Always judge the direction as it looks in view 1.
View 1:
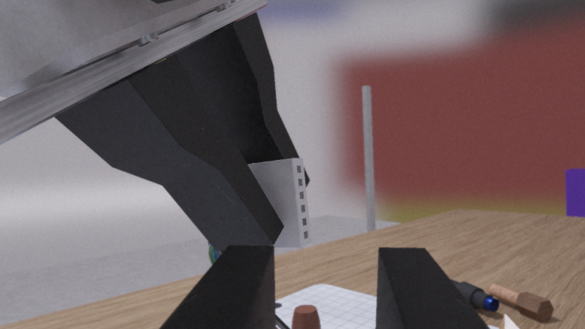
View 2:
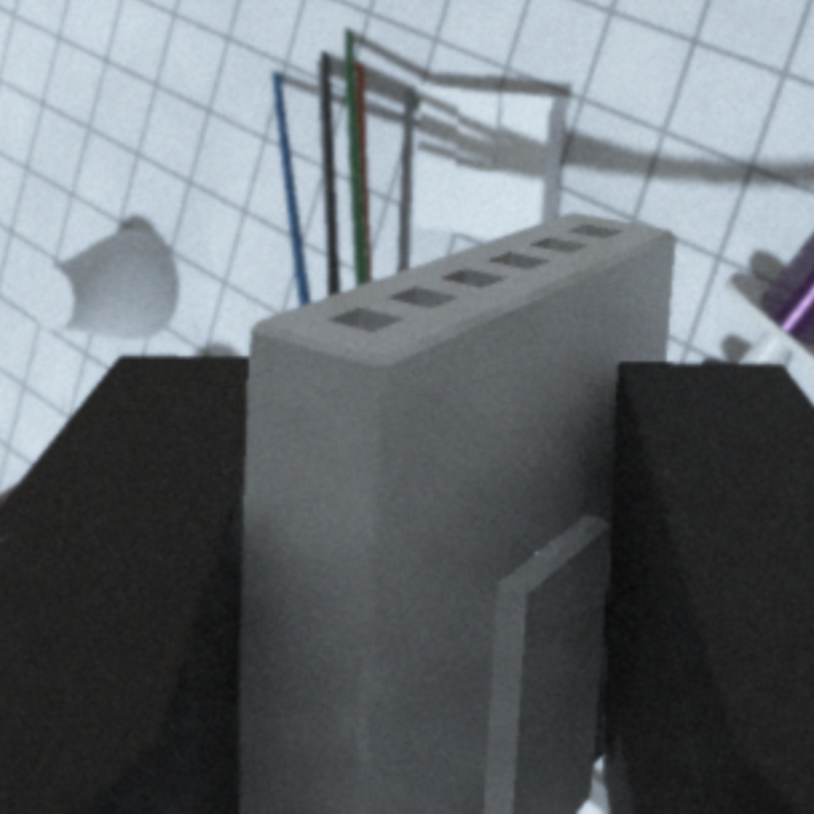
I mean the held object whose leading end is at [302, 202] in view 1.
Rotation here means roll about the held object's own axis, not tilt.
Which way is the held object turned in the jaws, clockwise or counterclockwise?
clockwise
